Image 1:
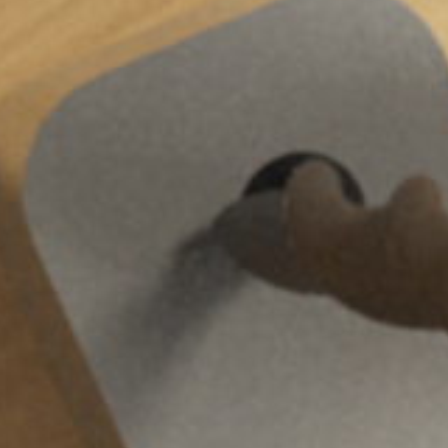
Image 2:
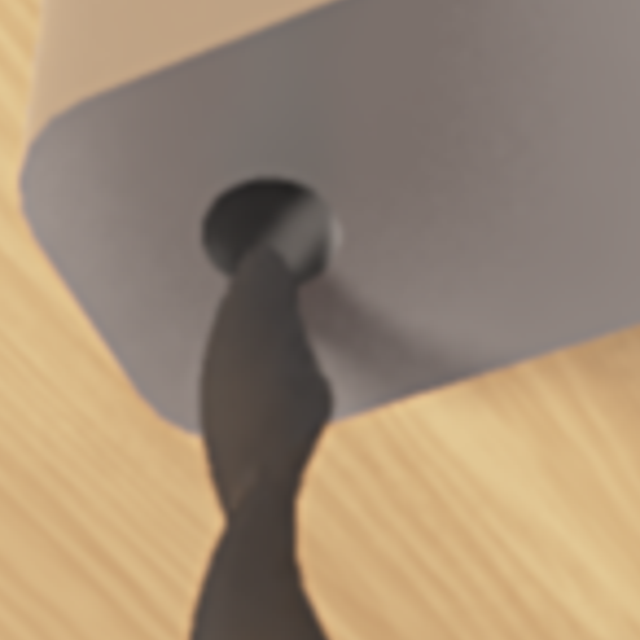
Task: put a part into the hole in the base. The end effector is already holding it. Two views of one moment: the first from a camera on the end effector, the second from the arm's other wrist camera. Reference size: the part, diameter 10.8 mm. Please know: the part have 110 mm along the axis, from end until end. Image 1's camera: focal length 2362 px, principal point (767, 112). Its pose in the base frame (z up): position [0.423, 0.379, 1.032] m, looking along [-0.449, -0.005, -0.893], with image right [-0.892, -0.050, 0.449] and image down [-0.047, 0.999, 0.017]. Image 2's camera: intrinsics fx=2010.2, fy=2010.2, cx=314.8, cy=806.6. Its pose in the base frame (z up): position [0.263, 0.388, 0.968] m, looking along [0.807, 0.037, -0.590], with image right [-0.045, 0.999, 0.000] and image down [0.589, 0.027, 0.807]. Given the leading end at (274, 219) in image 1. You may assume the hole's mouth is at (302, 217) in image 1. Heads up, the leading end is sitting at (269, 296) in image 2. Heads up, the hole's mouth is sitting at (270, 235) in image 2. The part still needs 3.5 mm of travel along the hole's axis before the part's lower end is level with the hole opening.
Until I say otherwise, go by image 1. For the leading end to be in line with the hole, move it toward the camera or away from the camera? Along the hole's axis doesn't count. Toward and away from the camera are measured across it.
Away

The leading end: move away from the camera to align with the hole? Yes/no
Yes

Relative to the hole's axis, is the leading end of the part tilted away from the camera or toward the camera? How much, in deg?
Away, 1°

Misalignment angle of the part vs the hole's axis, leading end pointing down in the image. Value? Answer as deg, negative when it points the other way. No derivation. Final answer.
0
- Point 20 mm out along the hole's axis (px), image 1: (372, 231)
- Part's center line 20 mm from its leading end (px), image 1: (340, 234)
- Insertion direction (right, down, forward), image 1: [-0.45, -0.02, 0.89]
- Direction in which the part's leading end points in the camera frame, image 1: [-0.43, -0.02, 0.90]
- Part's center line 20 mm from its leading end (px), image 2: (265, 472)
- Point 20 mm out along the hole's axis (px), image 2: (266, 405)
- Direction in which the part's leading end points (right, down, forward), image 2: [0.00, -0.82, 0.58]
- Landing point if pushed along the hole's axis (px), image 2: (270, 268)
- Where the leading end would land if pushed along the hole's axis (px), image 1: (264, 216)

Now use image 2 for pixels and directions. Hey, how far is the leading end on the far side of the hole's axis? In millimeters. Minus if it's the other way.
+3.3

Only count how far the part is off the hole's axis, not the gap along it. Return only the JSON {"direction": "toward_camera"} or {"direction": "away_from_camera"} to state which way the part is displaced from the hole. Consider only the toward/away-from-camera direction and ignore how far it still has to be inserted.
{"direction": "away_from_camera"}
